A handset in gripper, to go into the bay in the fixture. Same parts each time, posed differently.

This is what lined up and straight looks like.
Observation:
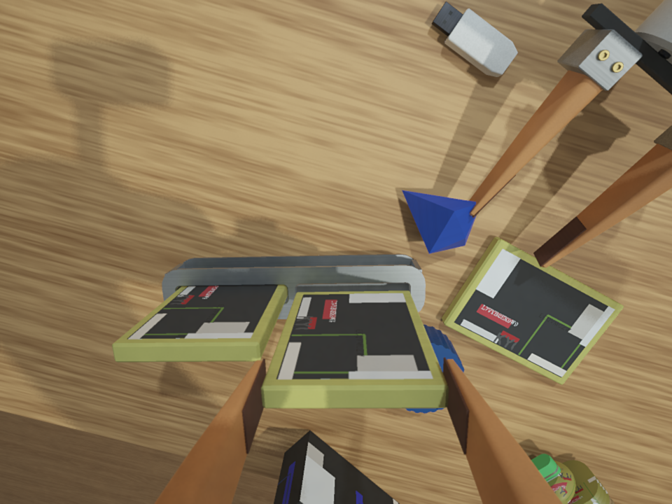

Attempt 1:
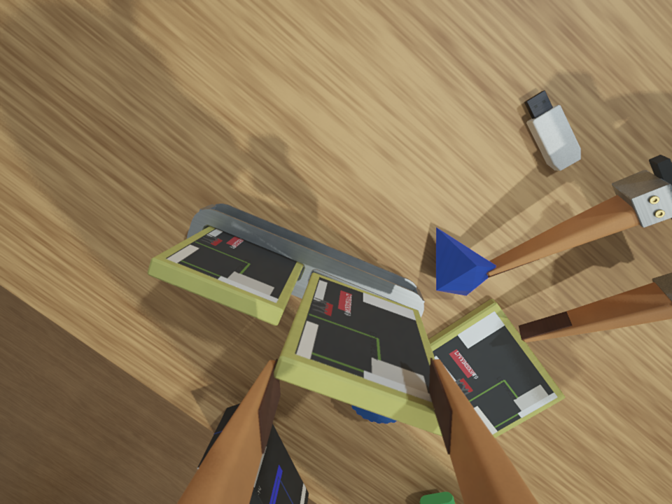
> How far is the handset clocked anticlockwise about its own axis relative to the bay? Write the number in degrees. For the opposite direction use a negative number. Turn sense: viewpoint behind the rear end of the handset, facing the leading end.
3
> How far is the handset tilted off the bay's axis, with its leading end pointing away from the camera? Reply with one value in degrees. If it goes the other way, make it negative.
0
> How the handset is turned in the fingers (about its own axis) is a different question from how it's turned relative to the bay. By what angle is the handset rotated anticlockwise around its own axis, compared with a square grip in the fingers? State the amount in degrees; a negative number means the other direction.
-21

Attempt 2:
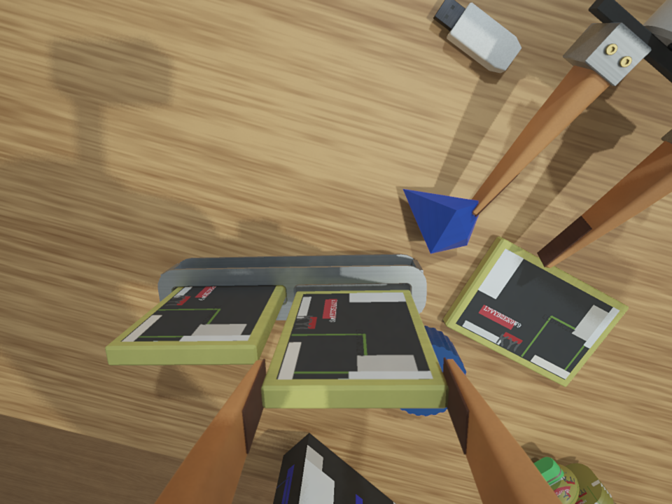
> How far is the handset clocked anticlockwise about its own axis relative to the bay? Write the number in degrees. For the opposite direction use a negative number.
0
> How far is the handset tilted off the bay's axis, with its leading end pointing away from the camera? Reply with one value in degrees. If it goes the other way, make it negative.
0
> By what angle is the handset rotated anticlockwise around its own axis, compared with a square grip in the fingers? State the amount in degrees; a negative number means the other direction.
0

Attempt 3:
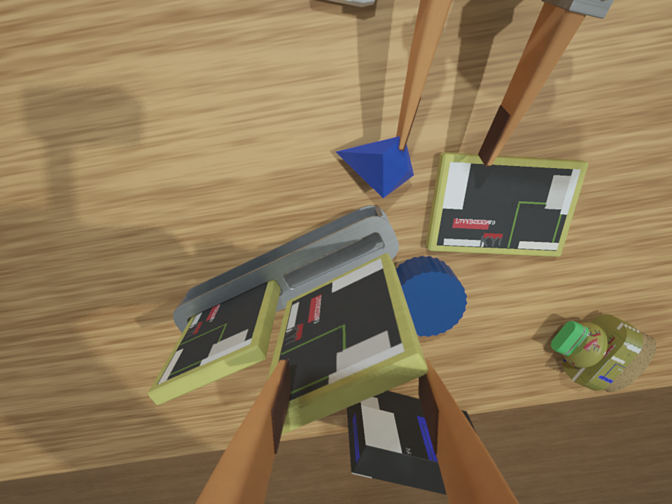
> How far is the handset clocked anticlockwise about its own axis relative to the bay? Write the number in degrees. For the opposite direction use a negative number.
3
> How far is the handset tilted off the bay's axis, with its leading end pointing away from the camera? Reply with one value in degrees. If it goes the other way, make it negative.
1
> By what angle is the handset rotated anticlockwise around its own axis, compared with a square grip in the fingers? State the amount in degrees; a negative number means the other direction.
27

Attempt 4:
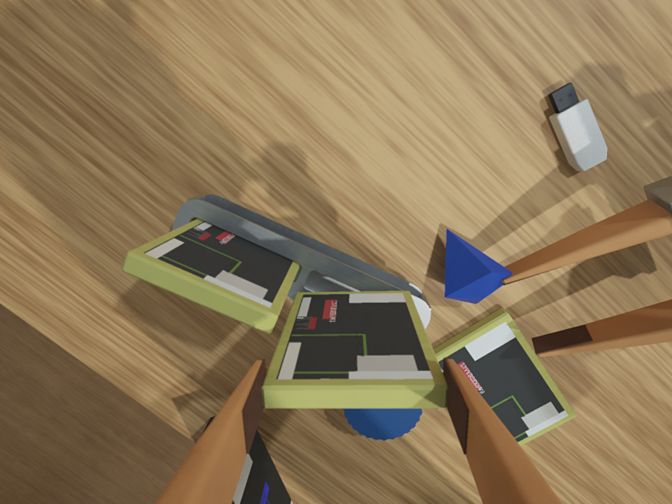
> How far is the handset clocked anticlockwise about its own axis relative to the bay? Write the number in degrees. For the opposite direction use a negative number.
26
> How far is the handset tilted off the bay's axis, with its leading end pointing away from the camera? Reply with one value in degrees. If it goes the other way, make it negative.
0
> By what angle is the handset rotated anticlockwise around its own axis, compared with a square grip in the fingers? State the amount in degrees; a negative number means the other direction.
0

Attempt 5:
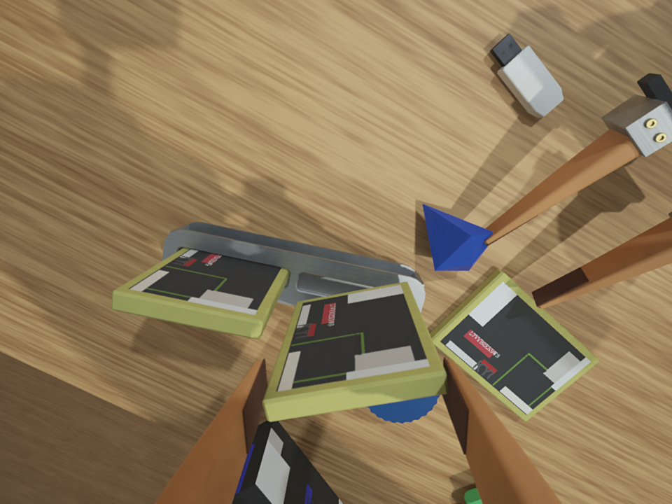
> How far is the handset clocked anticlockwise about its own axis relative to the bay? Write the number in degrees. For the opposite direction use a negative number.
24
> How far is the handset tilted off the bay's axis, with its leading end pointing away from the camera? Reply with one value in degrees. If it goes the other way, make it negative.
0
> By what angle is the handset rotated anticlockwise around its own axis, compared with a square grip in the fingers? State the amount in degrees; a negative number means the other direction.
10

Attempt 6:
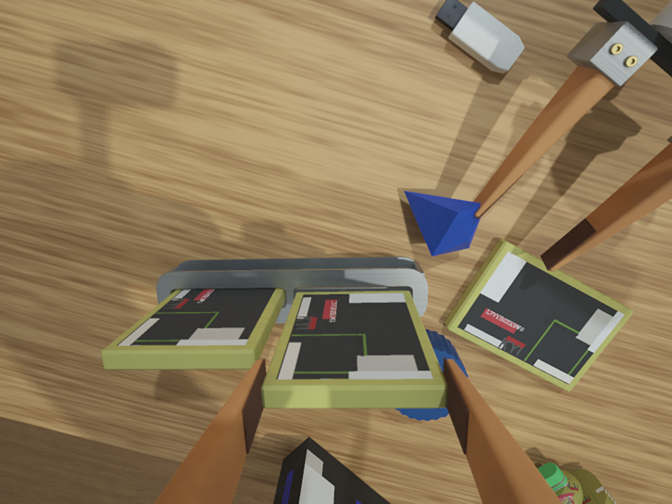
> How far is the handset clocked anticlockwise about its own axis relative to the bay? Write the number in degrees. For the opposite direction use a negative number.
0
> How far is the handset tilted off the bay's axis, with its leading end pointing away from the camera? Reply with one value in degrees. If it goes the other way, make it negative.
0
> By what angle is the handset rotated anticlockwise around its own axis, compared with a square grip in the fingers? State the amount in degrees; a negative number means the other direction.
0

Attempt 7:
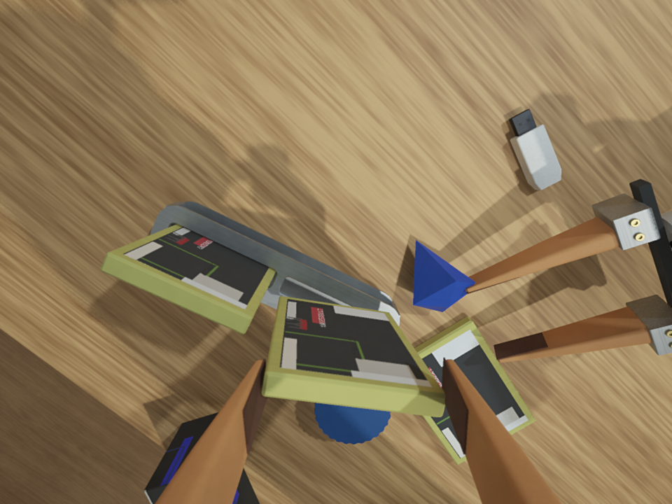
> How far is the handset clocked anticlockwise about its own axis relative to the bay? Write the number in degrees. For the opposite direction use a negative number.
16
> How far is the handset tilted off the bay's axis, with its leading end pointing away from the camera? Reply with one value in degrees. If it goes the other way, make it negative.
3
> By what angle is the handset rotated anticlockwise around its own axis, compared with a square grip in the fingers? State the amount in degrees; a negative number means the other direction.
-12
